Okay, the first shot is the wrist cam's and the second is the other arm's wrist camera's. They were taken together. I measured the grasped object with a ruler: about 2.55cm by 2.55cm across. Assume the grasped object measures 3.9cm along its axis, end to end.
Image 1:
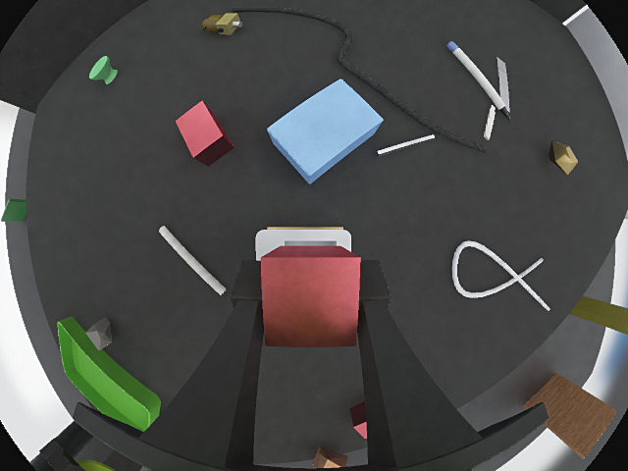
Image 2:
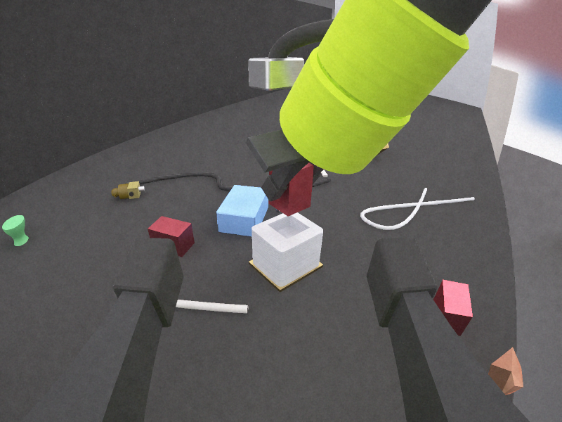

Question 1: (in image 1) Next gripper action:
It's lined up and straight, so slide it straight in.
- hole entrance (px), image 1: (310, 266)
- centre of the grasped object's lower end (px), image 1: (310, 275)
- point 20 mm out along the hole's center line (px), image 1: (310, 274)
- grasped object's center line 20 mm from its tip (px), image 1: (310, 287)
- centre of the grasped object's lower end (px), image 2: (289, 205)
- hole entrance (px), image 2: (288, 226)
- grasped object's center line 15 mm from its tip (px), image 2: (290, 189)
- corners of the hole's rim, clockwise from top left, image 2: (267, 224), (290, 214), (310, 227), (286, 238)
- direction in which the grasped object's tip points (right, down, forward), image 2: [-0.01, 0.85, 0.52]
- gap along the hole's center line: 22 mm
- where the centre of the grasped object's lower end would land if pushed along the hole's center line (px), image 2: (288, 226)
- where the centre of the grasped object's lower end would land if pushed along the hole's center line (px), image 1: (310, 266)
